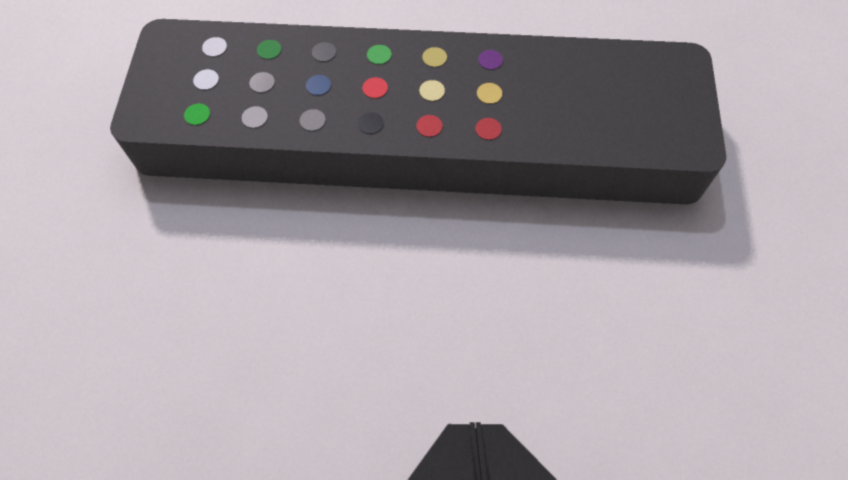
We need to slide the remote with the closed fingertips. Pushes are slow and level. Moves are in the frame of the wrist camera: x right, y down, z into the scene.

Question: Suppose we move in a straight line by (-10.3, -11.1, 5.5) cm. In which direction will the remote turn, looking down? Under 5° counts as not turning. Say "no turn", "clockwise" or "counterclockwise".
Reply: clockwise

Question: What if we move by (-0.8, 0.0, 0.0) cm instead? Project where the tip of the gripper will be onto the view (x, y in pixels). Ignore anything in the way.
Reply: (439, 438)

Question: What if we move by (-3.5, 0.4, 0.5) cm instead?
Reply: (323, 449)
